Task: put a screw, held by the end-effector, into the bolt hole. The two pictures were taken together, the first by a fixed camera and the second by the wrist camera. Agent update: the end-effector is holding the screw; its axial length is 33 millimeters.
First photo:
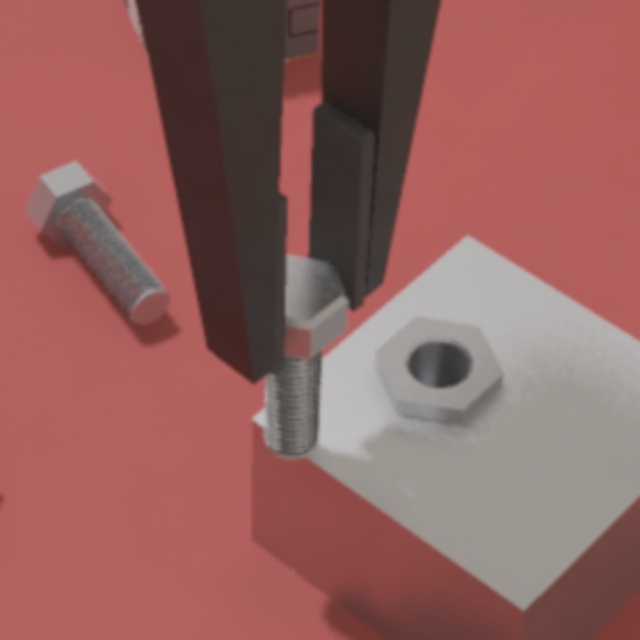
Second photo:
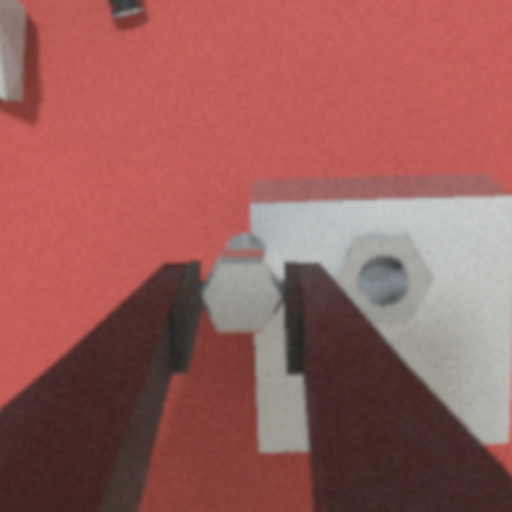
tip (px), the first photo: (291, 439)
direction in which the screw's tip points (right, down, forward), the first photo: [0.03, 0.66, 0.75]
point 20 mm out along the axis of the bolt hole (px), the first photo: (448, 270)
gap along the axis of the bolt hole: 0 mm
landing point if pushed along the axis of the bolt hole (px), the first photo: (291, 440)
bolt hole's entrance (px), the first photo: (439, 362)
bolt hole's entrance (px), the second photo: (384, 280)
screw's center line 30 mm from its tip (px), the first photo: (295, 299)
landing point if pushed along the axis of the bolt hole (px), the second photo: (245, 252)
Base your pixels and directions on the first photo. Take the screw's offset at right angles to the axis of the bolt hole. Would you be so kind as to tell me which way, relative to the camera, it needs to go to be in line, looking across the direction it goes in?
Away from the camera
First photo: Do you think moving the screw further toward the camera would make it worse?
Yes
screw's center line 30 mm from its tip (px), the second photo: (242, 292)
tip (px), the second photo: (245, 252)
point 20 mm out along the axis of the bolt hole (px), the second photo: (395, 308)
